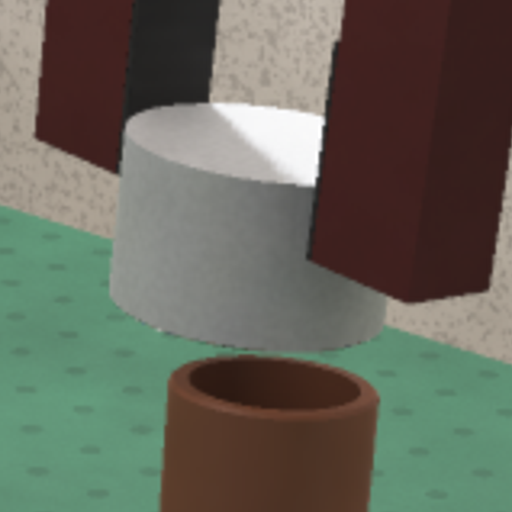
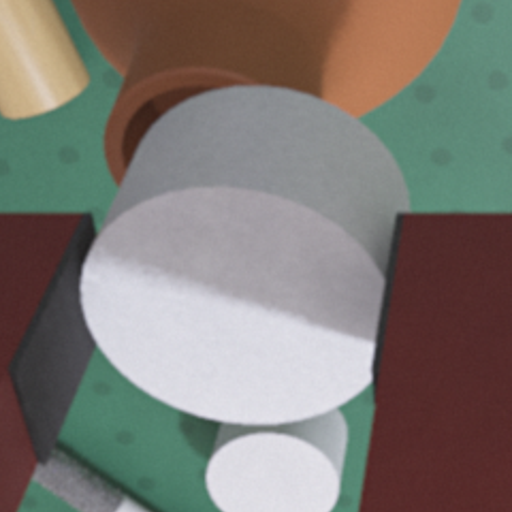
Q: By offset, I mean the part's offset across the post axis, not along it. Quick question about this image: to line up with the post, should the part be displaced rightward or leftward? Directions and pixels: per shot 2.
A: It should be displaced leftward.

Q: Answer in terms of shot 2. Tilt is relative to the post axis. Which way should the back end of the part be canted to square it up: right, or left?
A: It should be canted right.

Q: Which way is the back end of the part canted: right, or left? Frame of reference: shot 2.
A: It's canted left.

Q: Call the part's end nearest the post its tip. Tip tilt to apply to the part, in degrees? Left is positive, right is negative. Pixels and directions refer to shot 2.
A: +3°
